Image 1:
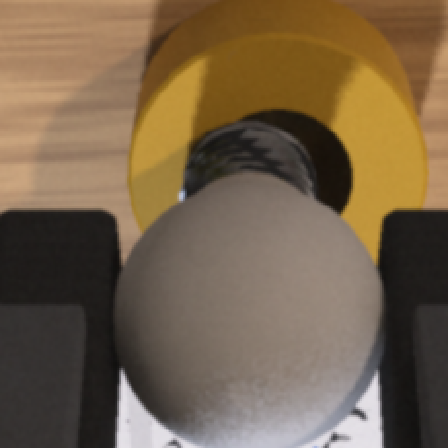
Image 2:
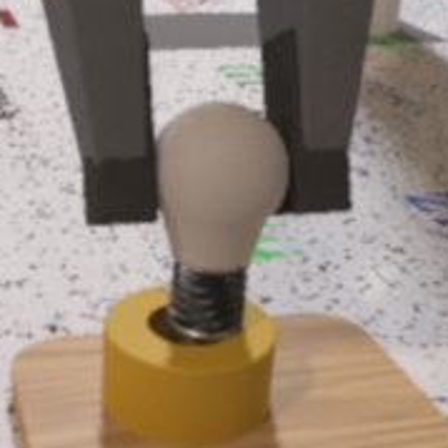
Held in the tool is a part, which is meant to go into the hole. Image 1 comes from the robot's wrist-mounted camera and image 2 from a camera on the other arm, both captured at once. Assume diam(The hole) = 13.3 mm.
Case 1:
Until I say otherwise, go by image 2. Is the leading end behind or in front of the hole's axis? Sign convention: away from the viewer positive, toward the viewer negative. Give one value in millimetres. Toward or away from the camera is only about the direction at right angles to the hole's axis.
+0.8
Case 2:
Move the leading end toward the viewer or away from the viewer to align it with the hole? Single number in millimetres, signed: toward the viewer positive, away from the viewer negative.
+0.8
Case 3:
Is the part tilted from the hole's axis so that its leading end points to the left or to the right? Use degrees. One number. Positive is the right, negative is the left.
0
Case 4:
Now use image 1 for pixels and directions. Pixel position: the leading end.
[249, 181]
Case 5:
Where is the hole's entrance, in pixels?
[277, 180]
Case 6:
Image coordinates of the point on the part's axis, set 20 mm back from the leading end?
[249, 288]
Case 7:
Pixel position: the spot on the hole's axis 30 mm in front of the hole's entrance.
[284, 354]
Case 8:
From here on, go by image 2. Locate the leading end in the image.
[205, 321]
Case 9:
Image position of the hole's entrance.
[190, 323]
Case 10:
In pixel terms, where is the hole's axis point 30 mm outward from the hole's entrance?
[203, 138]
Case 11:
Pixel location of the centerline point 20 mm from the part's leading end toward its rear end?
[214, 202]
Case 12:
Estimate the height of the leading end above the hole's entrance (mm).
0.1
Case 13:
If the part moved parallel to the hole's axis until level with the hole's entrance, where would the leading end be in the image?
[205, 322]
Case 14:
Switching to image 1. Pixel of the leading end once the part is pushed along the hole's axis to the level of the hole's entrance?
[249, 180]
